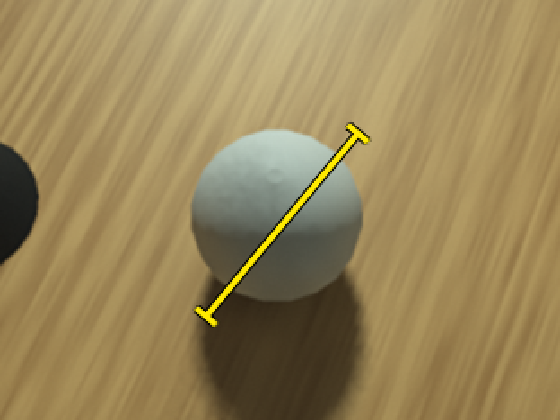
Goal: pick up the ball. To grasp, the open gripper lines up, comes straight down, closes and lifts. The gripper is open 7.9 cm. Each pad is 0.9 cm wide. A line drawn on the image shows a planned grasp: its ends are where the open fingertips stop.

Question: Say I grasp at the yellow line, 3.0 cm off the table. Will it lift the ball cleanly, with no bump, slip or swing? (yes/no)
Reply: yes
